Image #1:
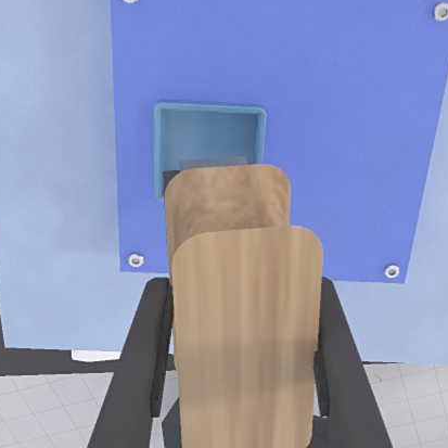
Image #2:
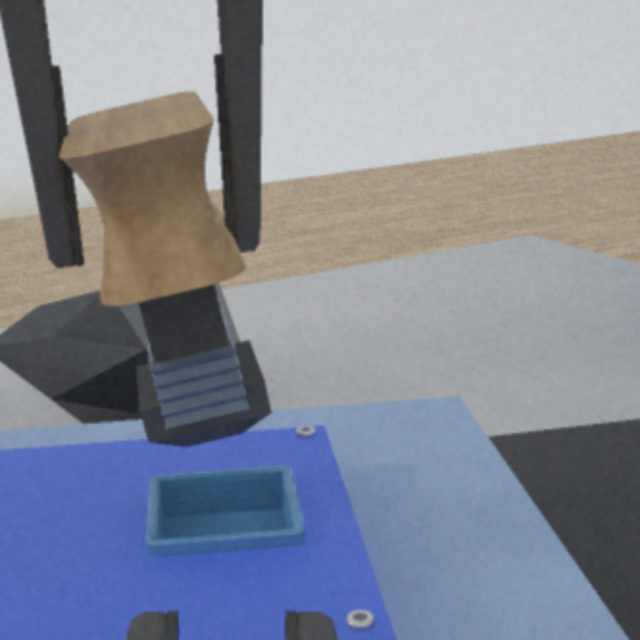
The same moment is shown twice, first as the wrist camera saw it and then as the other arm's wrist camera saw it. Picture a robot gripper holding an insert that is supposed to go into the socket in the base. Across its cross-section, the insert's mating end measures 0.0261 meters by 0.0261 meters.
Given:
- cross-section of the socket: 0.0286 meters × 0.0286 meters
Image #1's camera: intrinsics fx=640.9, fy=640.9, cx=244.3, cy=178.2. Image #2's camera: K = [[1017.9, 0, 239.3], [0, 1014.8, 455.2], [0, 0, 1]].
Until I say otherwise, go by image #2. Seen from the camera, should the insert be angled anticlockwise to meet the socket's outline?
No

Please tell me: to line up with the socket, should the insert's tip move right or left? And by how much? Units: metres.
right, 0.001 m

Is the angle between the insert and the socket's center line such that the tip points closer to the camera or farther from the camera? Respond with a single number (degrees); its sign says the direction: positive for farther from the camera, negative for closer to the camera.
2

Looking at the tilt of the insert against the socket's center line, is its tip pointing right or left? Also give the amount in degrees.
right, 9°

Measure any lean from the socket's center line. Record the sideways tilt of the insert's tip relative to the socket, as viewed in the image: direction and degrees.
Right, 9°

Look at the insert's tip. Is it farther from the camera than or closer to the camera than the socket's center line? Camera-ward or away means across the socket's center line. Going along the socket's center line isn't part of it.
farther

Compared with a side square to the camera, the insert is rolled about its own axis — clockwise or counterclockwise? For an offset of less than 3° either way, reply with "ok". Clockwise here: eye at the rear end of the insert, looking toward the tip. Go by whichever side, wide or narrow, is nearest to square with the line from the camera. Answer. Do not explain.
ok

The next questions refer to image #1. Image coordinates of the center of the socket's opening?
(208, 157)

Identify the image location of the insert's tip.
(209, 200)

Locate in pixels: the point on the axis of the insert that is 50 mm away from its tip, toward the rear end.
(235, 307)

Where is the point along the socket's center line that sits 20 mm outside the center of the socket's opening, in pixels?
(205, 188)

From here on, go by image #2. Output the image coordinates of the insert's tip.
(211, 429)

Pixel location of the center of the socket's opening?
(222, 501)

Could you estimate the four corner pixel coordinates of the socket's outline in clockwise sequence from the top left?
(158, 478), (282, 468), (294, 527), (156, 538)

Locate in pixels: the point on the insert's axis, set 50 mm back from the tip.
(155, 205)

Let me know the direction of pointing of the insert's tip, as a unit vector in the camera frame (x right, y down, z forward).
[0.21, 0.87, 0.44]

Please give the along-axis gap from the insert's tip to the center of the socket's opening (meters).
0.014 m

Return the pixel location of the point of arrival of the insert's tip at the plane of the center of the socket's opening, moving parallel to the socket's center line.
(216, 488)

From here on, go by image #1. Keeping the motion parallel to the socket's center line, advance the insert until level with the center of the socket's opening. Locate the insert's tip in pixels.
(211, 177)

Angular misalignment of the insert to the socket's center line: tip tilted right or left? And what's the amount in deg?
left, 9°

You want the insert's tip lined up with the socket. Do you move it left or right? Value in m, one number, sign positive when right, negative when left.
-0.002

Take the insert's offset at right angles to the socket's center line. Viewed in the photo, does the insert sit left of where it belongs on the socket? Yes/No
No
